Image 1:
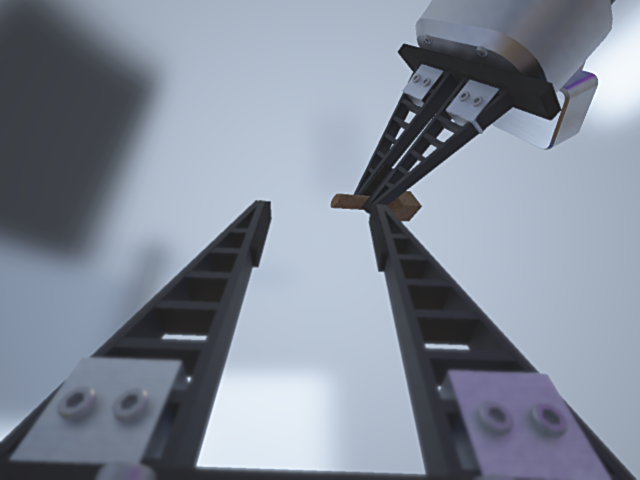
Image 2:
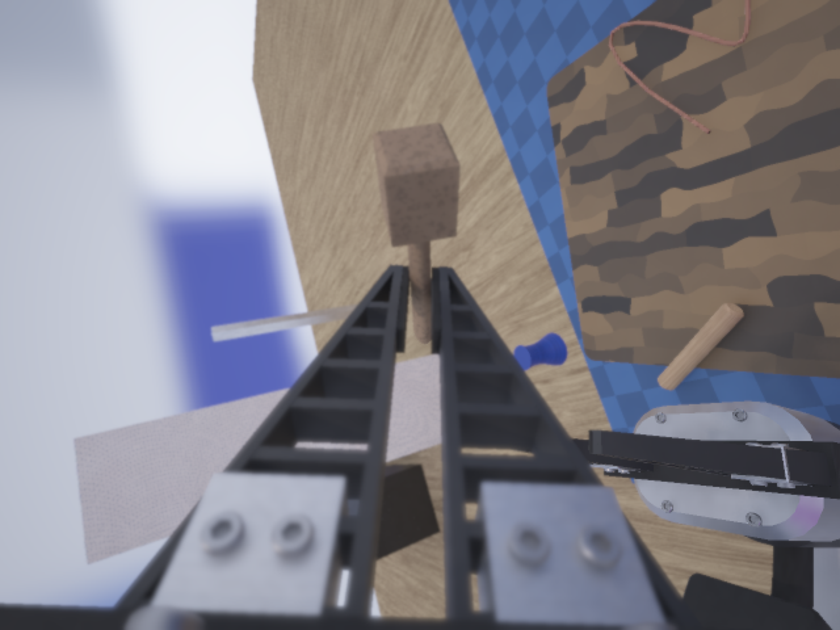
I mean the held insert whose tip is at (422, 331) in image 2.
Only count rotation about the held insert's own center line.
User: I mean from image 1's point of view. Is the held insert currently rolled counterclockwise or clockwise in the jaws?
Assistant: Clockwise
